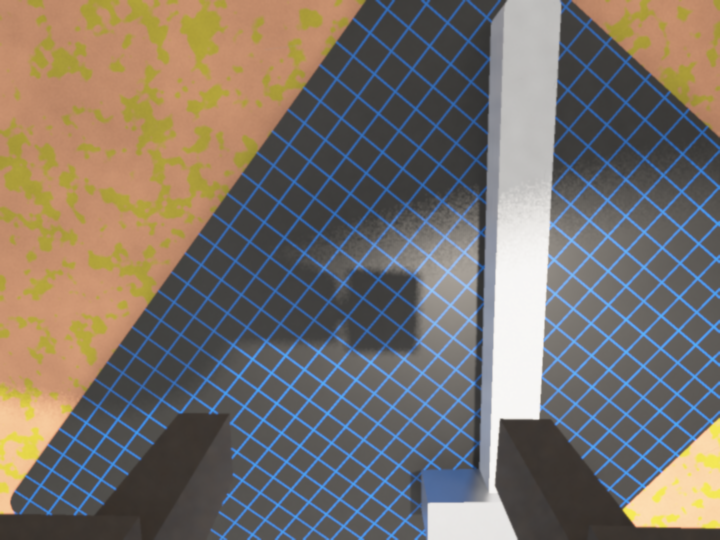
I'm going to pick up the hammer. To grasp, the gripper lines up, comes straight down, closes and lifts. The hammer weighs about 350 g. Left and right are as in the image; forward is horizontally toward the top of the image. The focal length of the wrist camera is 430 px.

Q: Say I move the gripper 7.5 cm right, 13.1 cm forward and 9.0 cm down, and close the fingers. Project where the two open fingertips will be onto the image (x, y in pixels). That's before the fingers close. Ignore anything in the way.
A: (469, 19) and (637, 20)

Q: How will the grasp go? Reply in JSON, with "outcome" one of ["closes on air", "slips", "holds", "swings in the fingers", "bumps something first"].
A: {"outcome": "swings in the fingers"}

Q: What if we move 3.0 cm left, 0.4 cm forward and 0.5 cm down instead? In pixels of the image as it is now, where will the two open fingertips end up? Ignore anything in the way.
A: (128, 417) and (376, 422)
